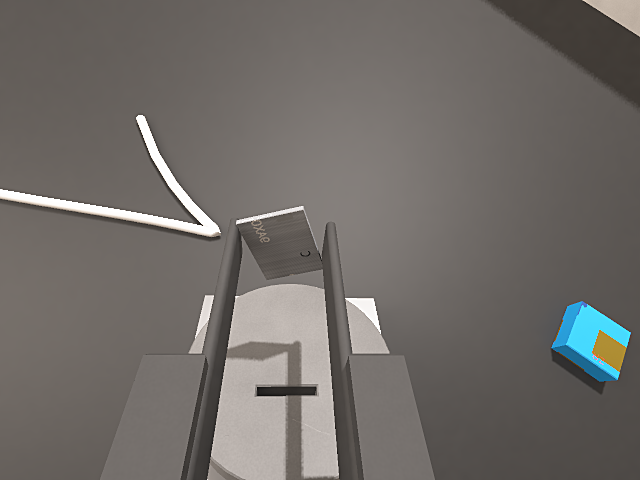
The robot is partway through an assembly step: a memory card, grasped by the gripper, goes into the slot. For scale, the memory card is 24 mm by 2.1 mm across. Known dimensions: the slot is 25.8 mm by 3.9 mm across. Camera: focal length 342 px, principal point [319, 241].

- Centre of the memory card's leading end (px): [295, 273]
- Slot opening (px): [287, 390]
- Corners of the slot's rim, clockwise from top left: [256, 386], [316, 385], [317, 394], [256, 395]
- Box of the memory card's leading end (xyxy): [266, 265, 324, 280]
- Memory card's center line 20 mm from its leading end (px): [279, 239]
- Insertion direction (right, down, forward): [-0.10, 0.73, 0.68]
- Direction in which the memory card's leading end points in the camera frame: [0.23, 0.68, 0.69]
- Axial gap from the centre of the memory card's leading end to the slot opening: 42.9 mm
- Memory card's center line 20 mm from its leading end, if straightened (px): [297, 236]
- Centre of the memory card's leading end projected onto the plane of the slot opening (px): [290, 331]

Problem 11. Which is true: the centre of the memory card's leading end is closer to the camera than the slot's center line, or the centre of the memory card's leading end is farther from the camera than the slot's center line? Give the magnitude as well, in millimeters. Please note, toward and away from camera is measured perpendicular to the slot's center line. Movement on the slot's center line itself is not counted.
29.0 mm farther

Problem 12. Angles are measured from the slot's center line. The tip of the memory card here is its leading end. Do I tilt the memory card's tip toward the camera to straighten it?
Yes.

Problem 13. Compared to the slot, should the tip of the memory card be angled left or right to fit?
Left.

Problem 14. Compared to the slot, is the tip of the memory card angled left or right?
Right.
